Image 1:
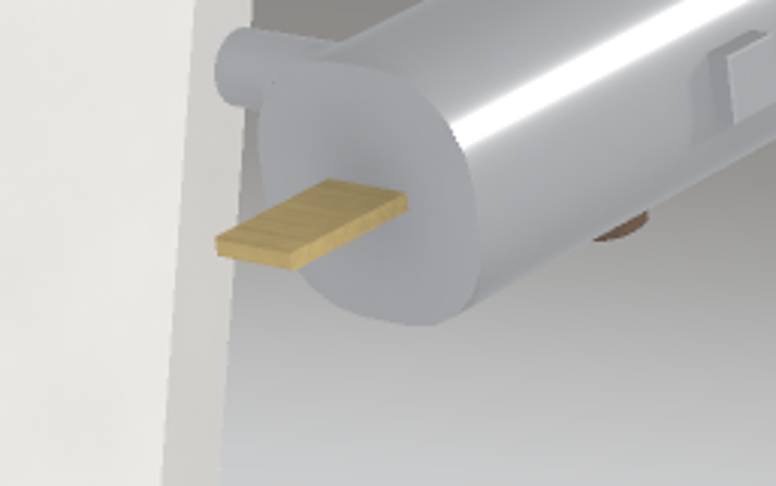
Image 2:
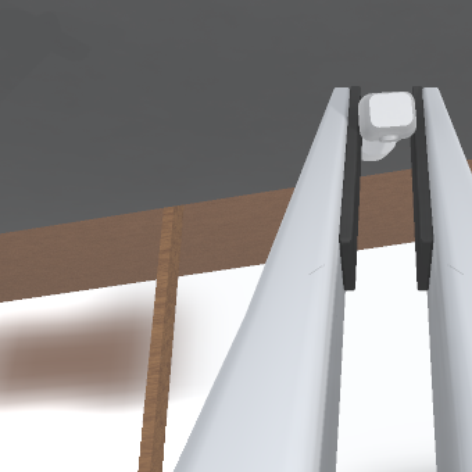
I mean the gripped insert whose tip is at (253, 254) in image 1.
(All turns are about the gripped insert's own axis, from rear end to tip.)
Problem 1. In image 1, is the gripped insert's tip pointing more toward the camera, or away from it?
Toward

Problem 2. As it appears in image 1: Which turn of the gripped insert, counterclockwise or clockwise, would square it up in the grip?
Counterclockwise

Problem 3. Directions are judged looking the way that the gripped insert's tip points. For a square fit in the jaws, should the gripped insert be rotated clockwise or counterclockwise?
Clockwise

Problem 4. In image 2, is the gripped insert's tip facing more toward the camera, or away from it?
Away
